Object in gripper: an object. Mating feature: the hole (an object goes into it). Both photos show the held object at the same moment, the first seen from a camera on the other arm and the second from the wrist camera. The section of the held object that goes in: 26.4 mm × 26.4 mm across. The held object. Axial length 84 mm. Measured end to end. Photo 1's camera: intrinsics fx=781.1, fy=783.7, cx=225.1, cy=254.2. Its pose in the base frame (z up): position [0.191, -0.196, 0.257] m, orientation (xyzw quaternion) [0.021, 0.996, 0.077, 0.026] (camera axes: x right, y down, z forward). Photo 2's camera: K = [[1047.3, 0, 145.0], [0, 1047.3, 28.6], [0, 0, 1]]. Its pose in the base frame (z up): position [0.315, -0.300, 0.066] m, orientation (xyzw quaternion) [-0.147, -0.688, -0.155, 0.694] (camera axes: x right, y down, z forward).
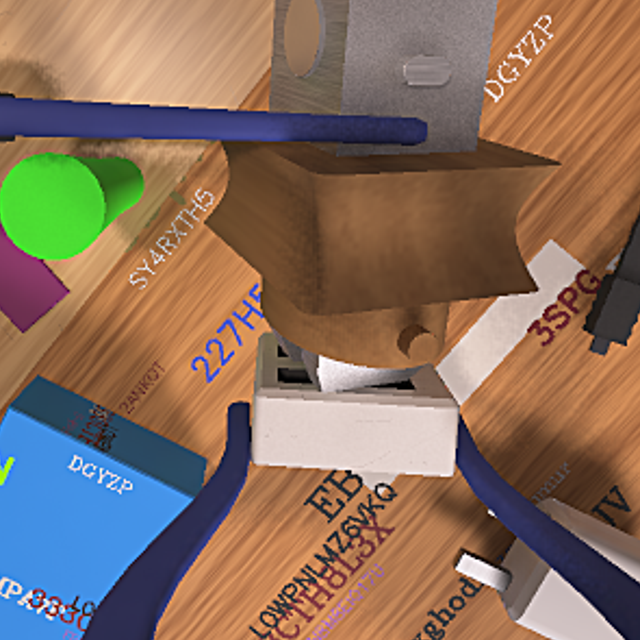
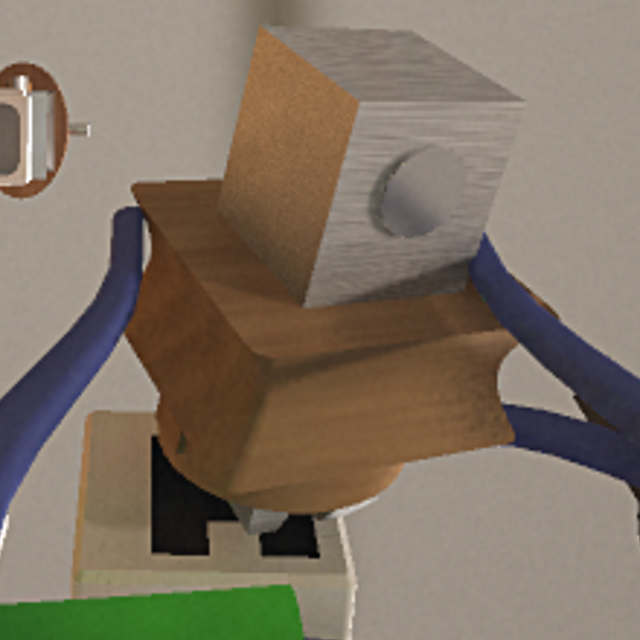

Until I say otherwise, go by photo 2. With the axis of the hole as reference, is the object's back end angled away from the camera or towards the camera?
Away

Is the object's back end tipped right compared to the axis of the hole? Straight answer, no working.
Yes

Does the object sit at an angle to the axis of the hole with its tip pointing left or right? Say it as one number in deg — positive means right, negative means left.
-9

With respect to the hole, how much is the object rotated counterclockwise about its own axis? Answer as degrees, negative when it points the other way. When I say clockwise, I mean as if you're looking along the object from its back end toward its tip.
24

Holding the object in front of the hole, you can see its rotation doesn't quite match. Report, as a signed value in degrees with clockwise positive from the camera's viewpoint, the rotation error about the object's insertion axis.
-24 degrees

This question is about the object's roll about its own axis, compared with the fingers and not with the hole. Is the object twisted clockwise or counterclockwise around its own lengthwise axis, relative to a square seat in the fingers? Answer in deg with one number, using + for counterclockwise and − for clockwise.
24

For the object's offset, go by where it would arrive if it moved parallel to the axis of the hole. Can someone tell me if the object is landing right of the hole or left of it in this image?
It's landing right of it.

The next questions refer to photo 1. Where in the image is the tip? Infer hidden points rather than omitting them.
(343, 365)

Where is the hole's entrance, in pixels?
(340, 365)

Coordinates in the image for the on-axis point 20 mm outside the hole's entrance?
(346, 279)

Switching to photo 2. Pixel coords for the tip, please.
(269, 483)

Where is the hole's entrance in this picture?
(229, 492)

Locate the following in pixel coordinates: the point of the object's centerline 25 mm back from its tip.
(301, 371)

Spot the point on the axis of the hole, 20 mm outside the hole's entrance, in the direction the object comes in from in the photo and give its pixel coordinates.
(234, 403)

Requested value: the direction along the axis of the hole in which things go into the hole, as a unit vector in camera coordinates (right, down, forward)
[-0.02, 0.94, 0.34]

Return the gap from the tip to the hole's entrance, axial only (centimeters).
0.23

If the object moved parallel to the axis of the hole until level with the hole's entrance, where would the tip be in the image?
(269, 493)

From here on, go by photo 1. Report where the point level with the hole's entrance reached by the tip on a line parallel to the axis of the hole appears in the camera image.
(342, 375)

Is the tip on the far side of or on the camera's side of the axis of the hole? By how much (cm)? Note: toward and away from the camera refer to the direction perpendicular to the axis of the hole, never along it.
0.72 cm to the camera's side

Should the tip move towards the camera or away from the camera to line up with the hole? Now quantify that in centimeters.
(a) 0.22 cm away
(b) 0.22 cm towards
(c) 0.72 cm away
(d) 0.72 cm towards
c
